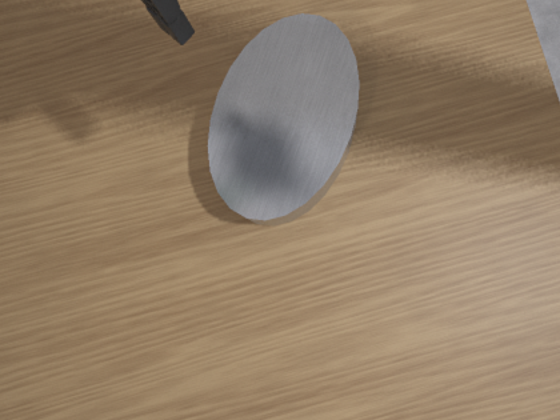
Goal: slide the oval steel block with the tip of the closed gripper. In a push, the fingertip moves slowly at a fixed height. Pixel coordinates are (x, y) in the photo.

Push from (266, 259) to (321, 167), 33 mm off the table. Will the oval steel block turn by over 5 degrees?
Yes

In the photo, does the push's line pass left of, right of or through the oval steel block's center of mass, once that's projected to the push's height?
Right of it

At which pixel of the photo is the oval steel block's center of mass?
(287, 124)

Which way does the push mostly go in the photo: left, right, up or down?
up
